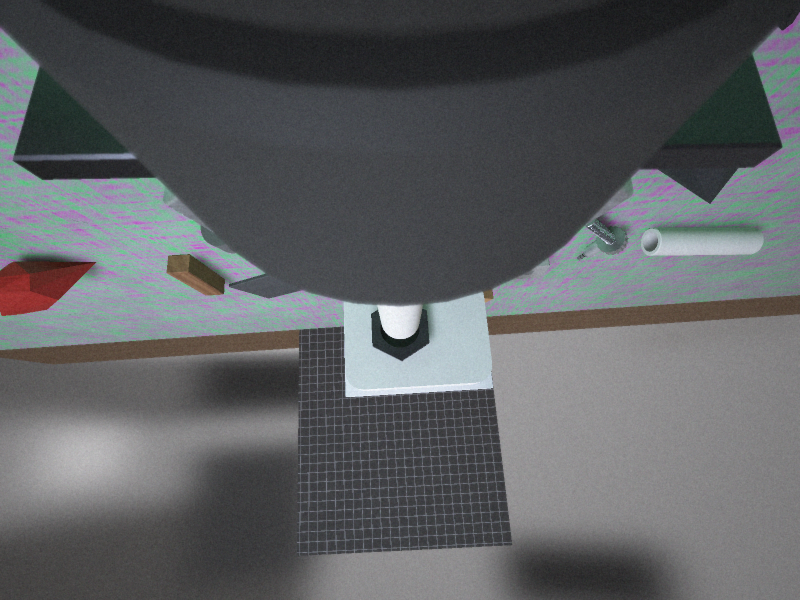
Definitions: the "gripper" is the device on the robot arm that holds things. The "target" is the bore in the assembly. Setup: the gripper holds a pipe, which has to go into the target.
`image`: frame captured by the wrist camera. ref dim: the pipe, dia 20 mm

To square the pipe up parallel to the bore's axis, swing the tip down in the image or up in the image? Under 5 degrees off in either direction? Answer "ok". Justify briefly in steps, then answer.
Tip at (400, 320)
20 mm back along its center line: (400, 310)
If it were straight, that would be at (400, 310)
The difference has a component of 0.0 px up in the image
At about 2.05 px/mm, that's 0.0 / 2.05 = 0.0 mm
Its rear end leans asin(0.0 / 20) = 0° that way
So: ok
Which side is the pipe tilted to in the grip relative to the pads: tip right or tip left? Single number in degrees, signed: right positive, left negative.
0
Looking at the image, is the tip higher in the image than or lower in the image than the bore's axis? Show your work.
Tip at (400, 320), bore at (399, 327)
Gap along the axis ≈ 51.3 mm
Pushed straight in, it lands at (401, 338)
Its miss has a component of 10.0 px down in the image
Scale that way ≈ 1.52 px/mm
Offset = 10.0 / 1.52 = 6.6 mm
So: lower
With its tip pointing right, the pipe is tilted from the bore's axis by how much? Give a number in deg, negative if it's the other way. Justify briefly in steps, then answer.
Tip at (400, 320)
20 mm back along its center line: (400, 310)
If it were straight, that would be at (400, 310)
The difference has a component of 0.2 px right
At about 2.12 px/mm, that's 0.2 / 2.12 = 0.1 mm
Its rear end leans asin(0.1 / 20) = 0° that way
So: 0
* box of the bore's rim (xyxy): [380, 309, 419, 347]
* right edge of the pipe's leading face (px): (419, 320)
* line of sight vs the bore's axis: 12 degrees
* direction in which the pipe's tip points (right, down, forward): [0.00, 0.27, 0.96]
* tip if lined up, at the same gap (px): (398, 307)
